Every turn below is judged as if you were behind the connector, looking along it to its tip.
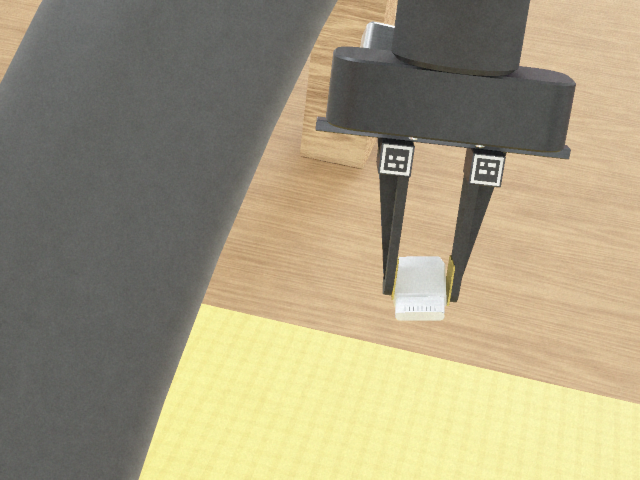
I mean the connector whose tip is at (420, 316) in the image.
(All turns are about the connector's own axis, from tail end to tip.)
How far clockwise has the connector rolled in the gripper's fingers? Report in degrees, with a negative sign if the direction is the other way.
10
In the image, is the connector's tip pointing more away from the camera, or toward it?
toward
